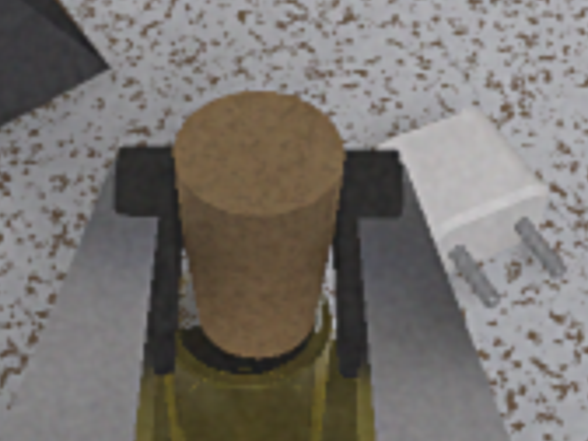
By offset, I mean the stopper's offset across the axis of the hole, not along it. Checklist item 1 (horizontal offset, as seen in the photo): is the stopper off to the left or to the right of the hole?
Right
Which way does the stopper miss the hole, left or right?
right
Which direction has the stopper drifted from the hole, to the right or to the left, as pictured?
It has drifted to the right.
